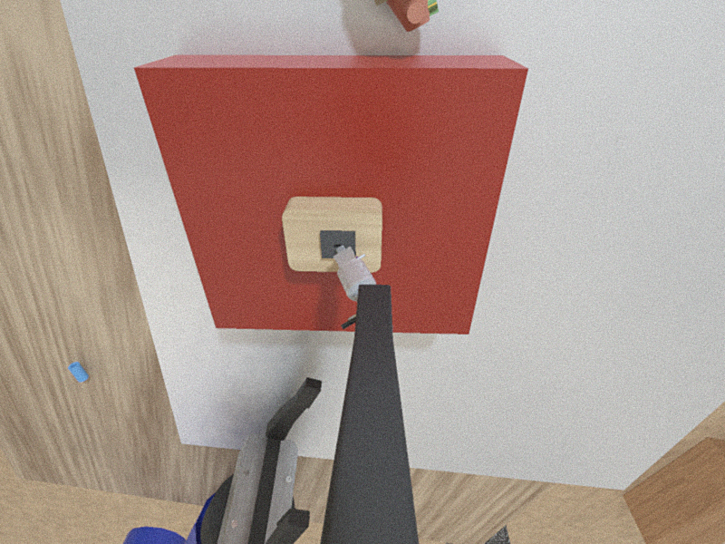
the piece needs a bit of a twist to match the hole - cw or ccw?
cw
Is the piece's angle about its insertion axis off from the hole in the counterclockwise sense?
Yes.
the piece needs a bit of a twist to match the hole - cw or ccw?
cw
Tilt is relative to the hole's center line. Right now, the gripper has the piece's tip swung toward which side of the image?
Left
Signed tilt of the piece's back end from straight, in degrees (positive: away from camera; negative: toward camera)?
-5.2°
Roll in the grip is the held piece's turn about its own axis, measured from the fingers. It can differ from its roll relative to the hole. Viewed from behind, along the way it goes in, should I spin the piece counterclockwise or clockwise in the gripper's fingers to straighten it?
clockwise
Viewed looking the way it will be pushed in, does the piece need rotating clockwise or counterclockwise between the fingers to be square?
clockwise
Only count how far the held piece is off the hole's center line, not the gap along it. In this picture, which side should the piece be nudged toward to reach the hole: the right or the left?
It should be nudged toward the left.
